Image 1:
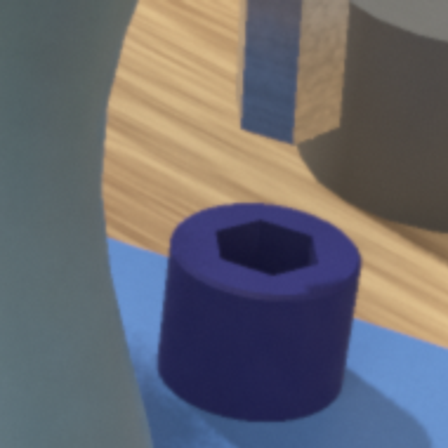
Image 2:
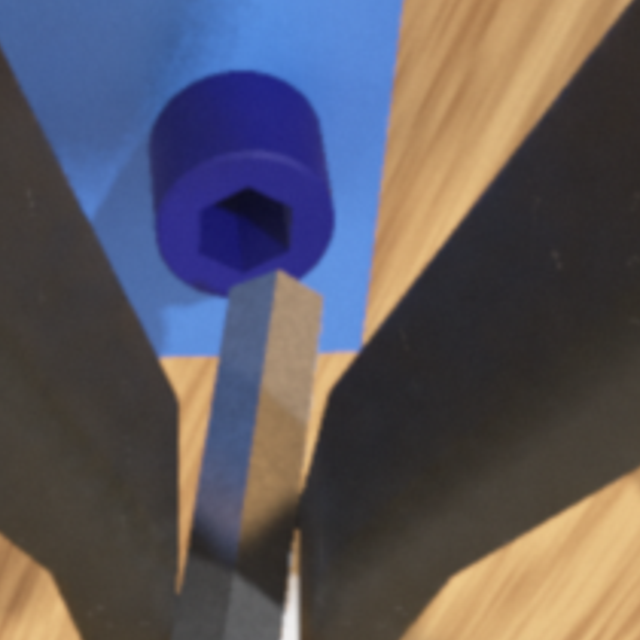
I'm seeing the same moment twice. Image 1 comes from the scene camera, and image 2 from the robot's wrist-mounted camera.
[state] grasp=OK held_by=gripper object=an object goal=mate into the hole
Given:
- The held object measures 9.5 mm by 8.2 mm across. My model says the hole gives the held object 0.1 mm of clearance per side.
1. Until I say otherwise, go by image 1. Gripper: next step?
Tilt the object's tail end 3 degrees right and 10 degrees to the far side, pivoting on its leading end. Shift the object 1.8 mm to the near side. Then push it straight in.
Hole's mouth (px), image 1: (266, 247)
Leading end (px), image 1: (286, 116)
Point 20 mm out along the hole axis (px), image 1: (296, 28)
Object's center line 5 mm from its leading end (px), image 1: (289, 65)
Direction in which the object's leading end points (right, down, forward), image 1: [-0.02, 0.67, 0.74]
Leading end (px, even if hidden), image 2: (276, 309)
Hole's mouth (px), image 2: (245, 230)
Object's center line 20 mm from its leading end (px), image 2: (252, 469)
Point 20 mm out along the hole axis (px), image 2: (263, 380)
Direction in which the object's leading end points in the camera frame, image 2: [0.13, -0.81, 0.58]
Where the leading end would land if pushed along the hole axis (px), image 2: (265, 226)
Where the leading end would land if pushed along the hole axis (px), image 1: (270, 237)
